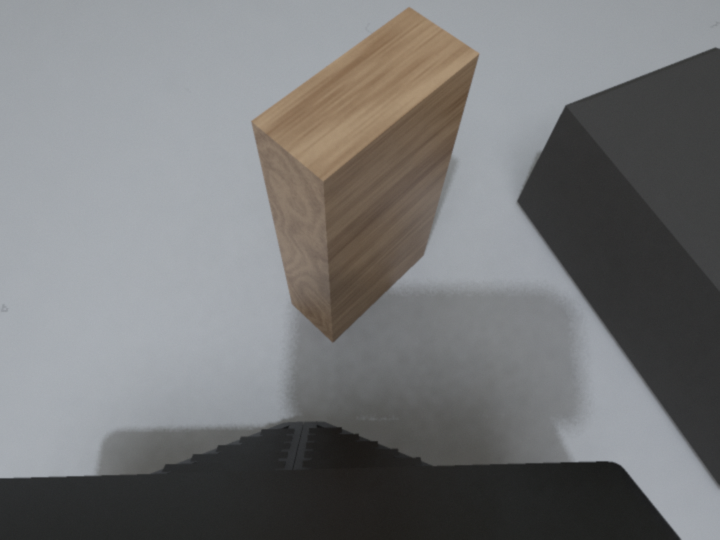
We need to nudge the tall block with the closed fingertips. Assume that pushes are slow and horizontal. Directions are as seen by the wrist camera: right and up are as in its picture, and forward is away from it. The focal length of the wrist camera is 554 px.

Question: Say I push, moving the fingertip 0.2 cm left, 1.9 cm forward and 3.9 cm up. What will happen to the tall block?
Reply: It slides, and turns clockwise by about 15° (seen from above).

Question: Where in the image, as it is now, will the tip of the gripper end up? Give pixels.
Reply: (303, 283)

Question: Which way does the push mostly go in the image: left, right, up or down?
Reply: up

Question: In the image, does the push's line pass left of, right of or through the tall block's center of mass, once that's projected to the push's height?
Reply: Left of it
